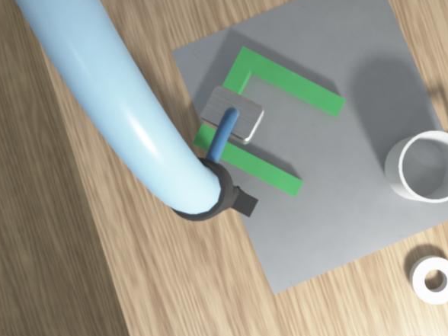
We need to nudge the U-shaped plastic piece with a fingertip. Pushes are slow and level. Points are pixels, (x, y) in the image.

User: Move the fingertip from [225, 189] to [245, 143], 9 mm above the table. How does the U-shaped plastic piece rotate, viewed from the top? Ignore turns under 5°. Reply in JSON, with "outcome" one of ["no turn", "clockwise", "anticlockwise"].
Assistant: {"outcome": "no turn"}
